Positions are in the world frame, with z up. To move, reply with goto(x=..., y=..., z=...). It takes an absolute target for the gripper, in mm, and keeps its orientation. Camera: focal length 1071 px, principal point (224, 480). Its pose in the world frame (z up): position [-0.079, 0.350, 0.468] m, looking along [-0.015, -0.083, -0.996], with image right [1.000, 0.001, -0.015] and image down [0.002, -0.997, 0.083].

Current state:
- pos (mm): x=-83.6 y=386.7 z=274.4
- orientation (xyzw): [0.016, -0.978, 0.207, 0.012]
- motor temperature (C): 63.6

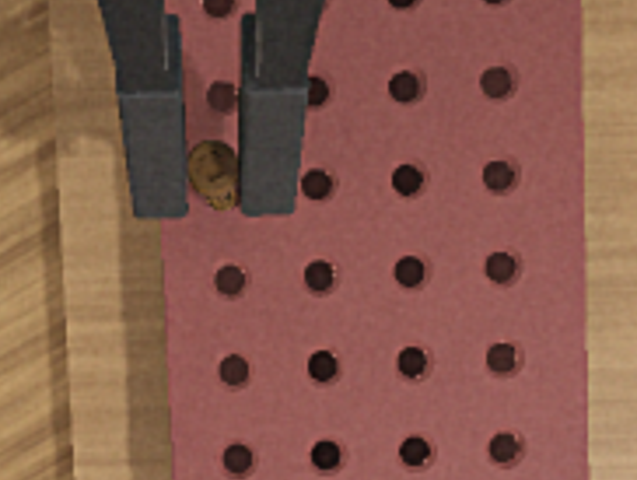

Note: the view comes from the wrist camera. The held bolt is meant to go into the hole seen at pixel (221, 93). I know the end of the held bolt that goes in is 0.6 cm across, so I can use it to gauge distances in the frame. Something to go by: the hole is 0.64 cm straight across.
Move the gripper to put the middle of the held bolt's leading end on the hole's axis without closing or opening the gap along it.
goto(x=-83.6, y=407.2, z=274.4)

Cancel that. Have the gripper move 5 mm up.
goto(x=-83.6, y=386.7, z=279.4)
